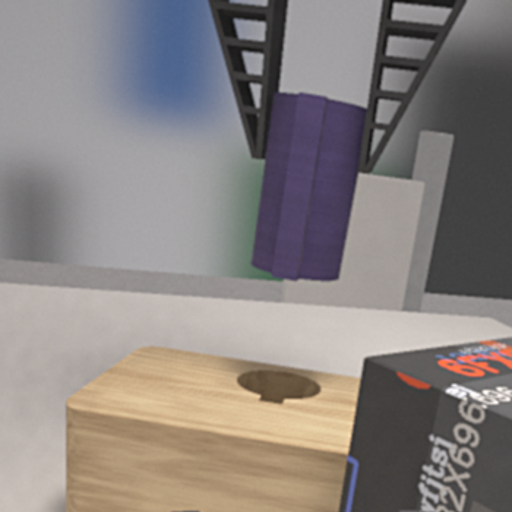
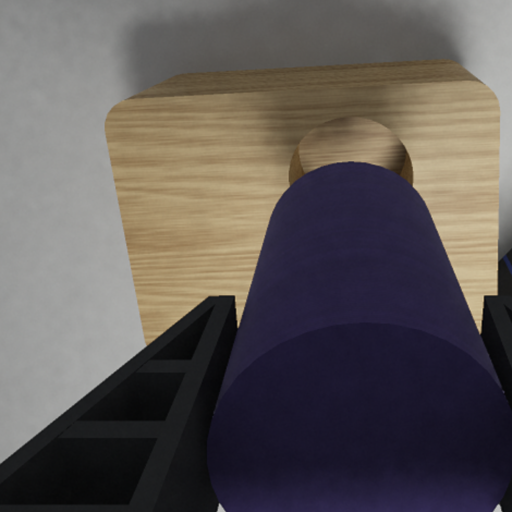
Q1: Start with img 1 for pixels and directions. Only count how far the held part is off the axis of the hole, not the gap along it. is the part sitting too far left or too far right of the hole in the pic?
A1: too far right
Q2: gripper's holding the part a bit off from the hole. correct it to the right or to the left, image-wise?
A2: to the left
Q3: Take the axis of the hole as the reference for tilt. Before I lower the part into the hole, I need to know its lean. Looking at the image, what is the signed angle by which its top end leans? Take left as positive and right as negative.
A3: -2.2°
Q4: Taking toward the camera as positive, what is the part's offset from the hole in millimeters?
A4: -1 mm
